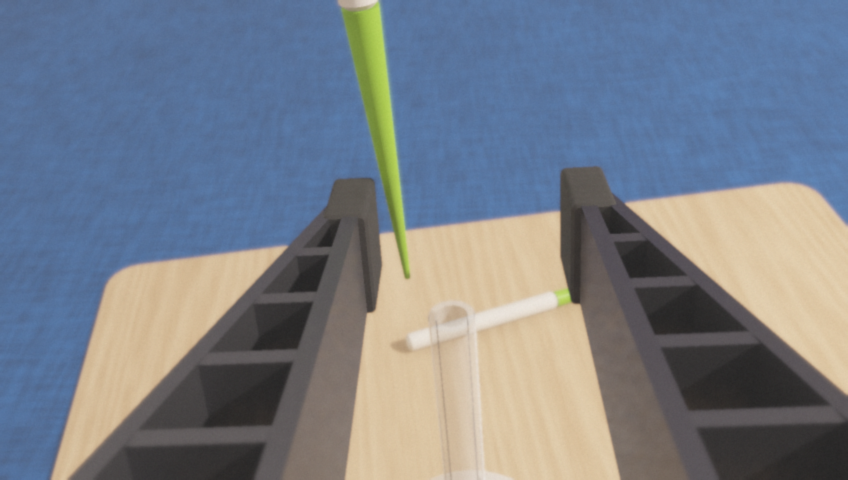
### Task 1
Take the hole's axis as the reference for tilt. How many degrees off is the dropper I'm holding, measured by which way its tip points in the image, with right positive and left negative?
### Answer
3°
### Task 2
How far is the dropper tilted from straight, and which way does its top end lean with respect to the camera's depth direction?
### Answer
2 degrees, top end away from the camera
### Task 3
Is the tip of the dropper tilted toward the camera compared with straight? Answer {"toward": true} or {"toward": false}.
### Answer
{"toward": true}
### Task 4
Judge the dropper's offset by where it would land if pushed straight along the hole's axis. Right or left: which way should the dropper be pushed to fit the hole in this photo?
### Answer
It should be pushed to the right.
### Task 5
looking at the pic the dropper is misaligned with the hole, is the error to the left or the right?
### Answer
to the left
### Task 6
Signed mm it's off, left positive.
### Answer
7.7 mm
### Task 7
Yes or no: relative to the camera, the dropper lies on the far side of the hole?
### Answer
No
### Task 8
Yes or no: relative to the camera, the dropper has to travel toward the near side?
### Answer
No
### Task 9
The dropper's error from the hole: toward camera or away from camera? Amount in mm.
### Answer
Toward camera, 2.5 mm.
